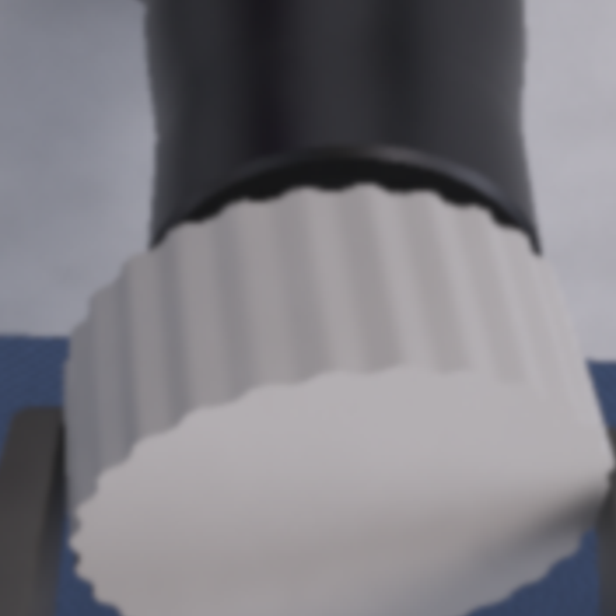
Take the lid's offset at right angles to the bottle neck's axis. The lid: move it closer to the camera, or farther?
Farther
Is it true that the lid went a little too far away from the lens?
No
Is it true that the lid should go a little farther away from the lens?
Yes
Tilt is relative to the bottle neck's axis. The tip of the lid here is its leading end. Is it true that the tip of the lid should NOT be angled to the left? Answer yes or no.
yes
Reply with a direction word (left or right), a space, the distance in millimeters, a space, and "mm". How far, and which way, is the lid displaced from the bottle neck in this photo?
left 2.6 mm
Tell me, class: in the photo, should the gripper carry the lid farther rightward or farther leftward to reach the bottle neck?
It should carry it farther rightward.
